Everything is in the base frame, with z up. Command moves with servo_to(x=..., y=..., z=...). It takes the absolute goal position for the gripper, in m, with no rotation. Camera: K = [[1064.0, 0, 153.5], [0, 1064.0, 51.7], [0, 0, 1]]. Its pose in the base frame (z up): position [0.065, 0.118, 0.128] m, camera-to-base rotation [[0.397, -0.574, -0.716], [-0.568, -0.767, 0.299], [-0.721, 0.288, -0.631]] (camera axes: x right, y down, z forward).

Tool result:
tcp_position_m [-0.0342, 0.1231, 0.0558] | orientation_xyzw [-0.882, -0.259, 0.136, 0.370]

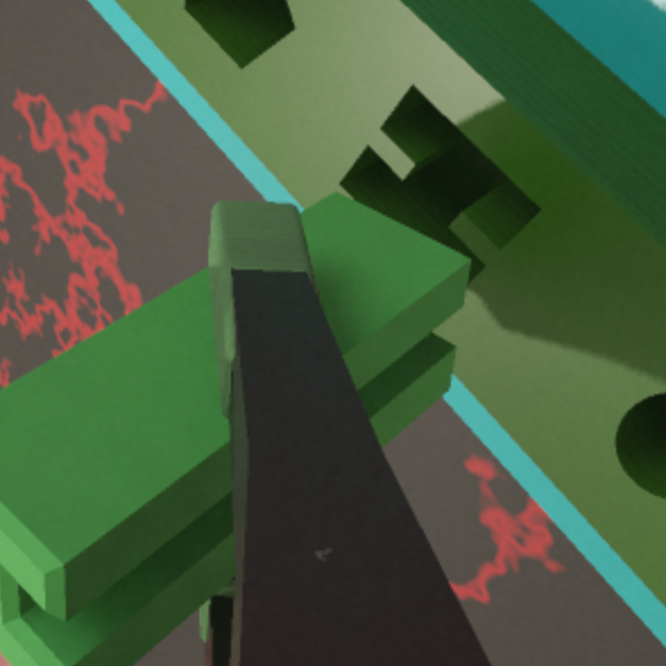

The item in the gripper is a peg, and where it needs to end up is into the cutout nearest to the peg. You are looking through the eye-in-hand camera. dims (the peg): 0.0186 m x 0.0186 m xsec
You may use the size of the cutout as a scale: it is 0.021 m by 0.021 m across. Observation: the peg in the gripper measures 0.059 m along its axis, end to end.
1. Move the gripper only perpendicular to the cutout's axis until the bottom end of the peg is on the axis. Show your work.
Now at [-0.0342, 0.1231, 0.0558]
Move by [0.0031, 0.0062, 0.0000]
x: -0.0342 + 0.0031 = -0.0311
y: 0.1231 + 0.0062 = 0.1293
z: 0.0558 + 0.0000 = 0.0558
So: servo_to(x=-0.0311, y=0.1293, z=0.0558)
